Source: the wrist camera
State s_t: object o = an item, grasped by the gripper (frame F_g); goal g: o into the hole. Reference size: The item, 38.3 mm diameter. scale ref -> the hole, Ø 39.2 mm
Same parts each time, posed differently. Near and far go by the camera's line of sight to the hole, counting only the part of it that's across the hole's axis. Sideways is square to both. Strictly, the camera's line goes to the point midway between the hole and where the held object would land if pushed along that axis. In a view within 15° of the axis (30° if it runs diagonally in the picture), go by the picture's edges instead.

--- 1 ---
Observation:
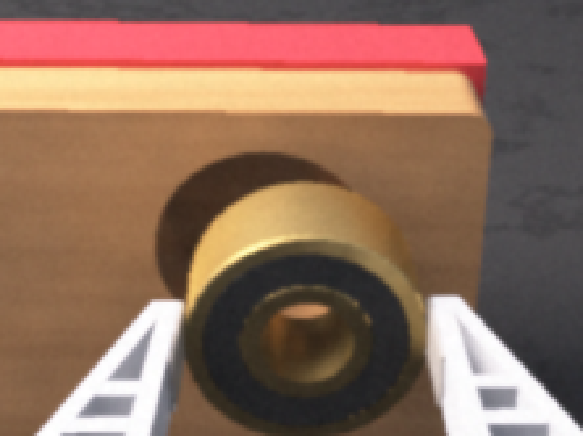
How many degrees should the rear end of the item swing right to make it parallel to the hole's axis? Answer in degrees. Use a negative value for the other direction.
-2
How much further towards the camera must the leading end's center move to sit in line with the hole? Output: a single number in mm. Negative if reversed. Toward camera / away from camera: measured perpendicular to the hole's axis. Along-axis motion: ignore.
1
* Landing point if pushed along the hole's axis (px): (302, 253)

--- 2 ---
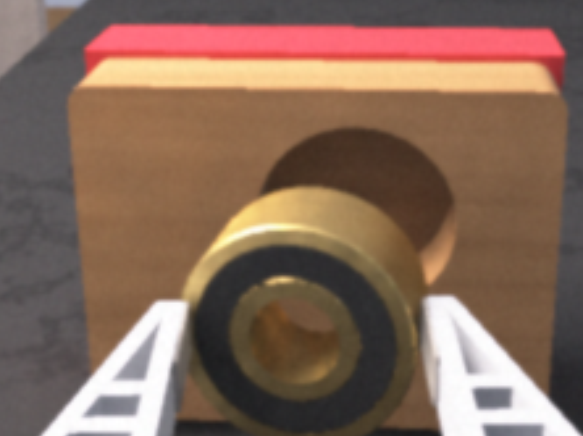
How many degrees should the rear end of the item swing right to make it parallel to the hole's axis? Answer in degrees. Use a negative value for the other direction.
8
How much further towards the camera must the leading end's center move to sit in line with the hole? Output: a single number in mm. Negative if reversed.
2
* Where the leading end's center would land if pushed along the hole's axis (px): (327, 229)

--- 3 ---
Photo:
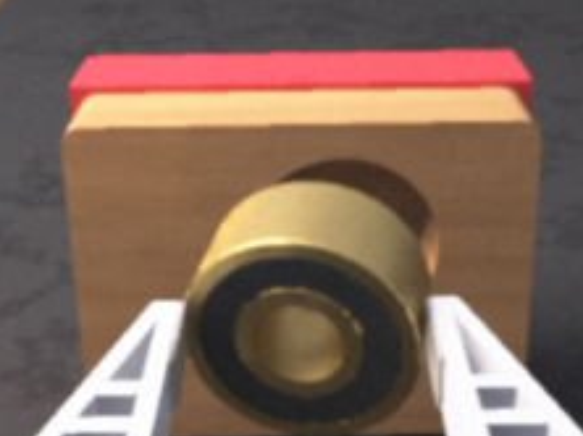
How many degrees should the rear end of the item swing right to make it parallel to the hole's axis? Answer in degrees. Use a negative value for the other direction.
12
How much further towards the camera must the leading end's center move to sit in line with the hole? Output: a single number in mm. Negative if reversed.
-11
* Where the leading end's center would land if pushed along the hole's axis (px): (316, 198)

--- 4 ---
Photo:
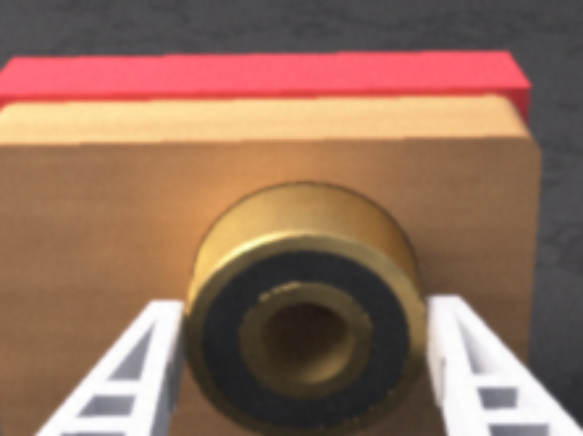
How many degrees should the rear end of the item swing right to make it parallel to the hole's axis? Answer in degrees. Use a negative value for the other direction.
0
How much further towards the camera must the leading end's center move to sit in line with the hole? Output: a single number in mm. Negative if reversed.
0
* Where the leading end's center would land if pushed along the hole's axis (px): (305, 285)

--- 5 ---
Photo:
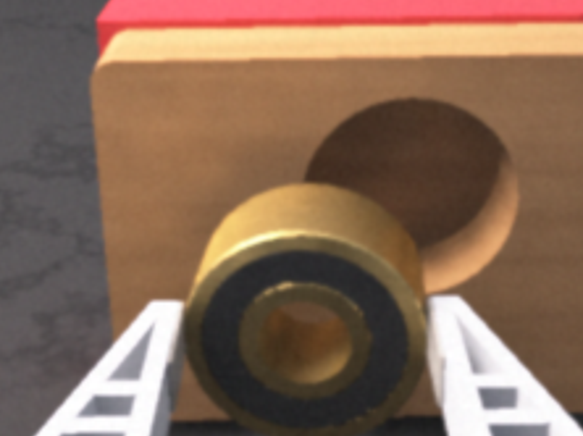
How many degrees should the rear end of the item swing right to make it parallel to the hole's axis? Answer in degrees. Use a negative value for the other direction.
5
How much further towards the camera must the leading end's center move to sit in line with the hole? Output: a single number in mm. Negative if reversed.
8
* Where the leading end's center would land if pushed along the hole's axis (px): (311, 251)

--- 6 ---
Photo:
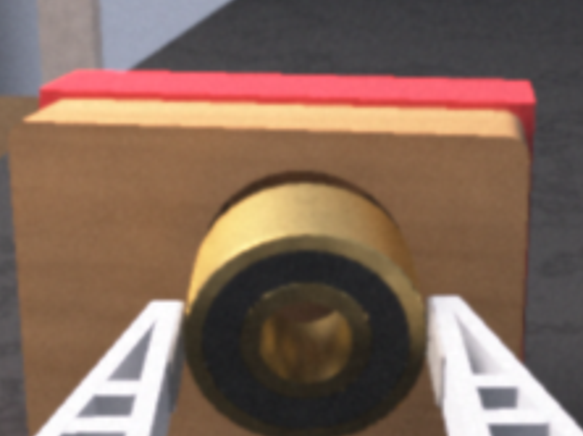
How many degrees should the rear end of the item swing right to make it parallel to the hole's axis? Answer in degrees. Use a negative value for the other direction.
-11
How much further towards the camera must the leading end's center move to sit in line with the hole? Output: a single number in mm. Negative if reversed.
-2
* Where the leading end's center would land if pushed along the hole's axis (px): (314, 264)

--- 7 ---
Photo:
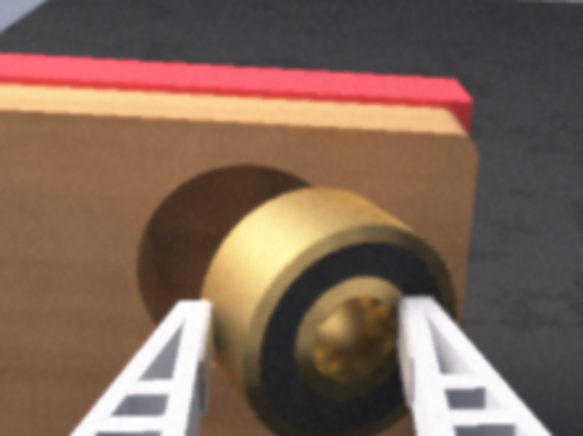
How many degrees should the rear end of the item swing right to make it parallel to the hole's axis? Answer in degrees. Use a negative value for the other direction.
-25
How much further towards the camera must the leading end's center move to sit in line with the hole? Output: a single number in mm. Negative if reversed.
1
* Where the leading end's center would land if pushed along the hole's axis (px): (305, 276)

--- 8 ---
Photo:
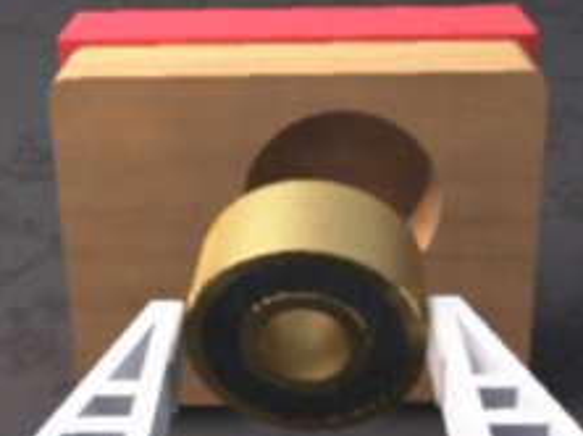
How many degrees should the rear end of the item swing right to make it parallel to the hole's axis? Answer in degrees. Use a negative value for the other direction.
6
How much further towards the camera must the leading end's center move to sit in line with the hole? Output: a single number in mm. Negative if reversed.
-1
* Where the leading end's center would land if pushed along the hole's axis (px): (310, 202)
